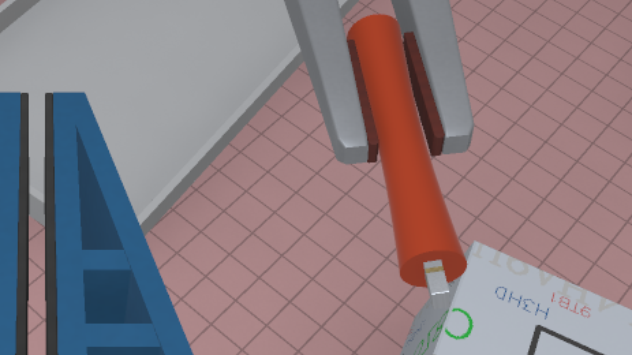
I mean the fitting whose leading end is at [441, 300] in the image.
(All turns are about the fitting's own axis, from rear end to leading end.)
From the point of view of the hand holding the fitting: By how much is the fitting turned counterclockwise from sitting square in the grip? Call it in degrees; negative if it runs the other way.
-9
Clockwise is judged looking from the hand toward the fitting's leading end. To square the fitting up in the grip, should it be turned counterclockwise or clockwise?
counterclockwise
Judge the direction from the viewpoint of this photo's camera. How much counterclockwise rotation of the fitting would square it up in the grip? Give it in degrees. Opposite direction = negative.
-9
